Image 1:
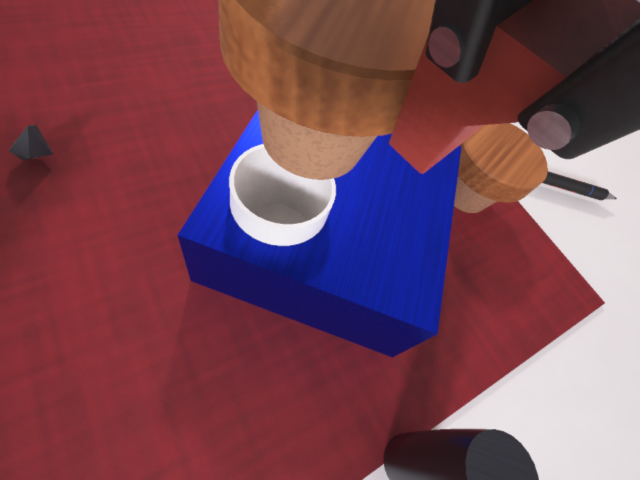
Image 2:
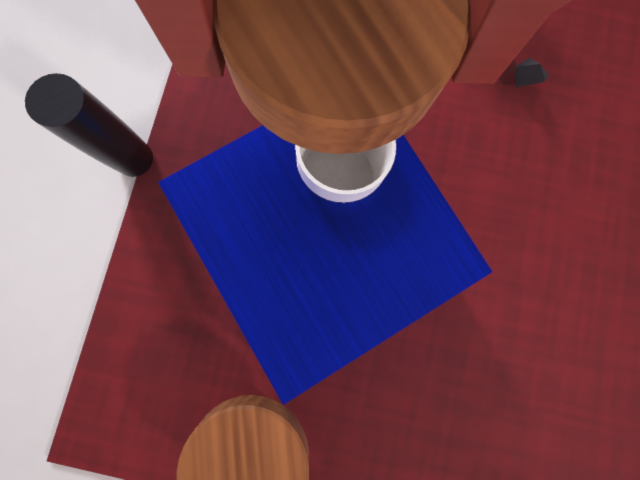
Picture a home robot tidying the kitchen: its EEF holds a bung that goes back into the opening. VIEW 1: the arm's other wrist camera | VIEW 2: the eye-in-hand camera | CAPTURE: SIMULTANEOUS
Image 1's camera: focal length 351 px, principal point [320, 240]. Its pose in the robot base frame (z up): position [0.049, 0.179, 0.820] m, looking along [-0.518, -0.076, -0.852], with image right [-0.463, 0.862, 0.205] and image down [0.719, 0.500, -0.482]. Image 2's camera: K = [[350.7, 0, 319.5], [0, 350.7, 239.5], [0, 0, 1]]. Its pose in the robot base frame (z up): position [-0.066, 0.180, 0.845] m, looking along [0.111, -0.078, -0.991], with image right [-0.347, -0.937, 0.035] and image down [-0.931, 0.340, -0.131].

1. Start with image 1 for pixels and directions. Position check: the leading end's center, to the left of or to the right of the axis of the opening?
Right
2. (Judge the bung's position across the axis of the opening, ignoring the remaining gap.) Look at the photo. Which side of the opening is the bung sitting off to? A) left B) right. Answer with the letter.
B
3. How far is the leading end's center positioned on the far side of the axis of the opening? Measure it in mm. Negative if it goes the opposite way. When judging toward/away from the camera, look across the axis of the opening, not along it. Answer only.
-4.9
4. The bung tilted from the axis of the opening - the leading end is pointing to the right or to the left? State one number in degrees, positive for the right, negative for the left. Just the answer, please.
0
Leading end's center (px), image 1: [312, 140]
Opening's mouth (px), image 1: [284, 182]
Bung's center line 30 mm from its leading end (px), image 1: [340, 33]
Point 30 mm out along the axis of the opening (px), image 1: [297, 114]
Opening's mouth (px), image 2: [345, 145]
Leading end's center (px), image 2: [330, 107]
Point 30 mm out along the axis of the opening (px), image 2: [357, 102]
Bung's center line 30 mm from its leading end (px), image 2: [339, 33]
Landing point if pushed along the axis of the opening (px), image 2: [325, 144]
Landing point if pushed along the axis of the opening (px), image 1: [297, 197]
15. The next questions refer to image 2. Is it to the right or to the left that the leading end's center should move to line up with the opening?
Right
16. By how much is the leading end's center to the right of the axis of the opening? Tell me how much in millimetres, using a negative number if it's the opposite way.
-7.4
